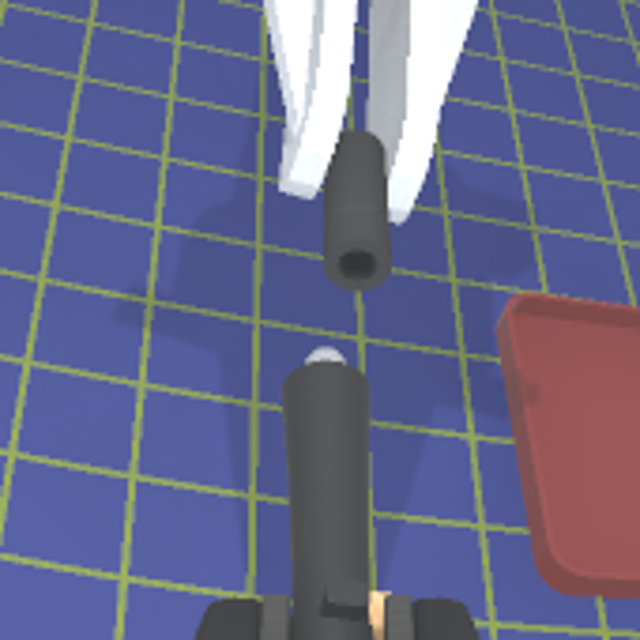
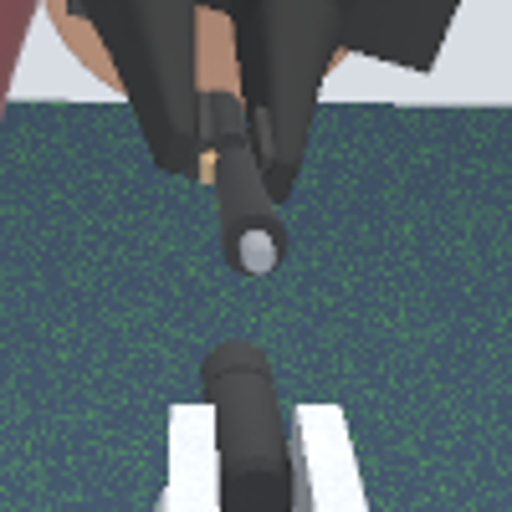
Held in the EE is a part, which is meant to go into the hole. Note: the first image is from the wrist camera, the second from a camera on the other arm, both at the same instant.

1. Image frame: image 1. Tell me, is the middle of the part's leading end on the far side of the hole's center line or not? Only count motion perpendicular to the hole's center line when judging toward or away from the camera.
no
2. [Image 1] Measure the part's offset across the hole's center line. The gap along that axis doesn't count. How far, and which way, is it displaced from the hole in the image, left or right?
4 mm left
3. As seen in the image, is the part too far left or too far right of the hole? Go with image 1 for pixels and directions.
Too far left
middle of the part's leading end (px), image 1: [325, 360]
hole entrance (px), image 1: [357, 265]
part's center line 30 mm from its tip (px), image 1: [331, 586]
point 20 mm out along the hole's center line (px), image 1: [360, 382]
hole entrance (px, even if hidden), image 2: [235, 371]
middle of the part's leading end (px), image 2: [259, 260]
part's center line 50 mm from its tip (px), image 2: [222, 131]
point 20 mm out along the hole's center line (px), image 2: [222, 293]
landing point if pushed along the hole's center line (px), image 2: [279, 342]
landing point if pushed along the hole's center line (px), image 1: [325, 232]
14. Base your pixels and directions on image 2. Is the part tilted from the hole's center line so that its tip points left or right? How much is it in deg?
right, 1°
